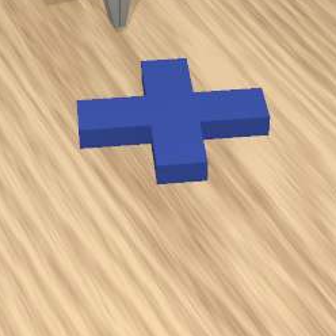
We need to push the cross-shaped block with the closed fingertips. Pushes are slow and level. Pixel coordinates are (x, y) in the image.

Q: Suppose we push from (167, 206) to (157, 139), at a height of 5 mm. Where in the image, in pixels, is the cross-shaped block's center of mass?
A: (172, 117)

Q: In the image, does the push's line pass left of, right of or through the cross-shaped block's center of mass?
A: Left of it

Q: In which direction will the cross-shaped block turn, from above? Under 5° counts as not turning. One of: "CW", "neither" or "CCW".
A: CW
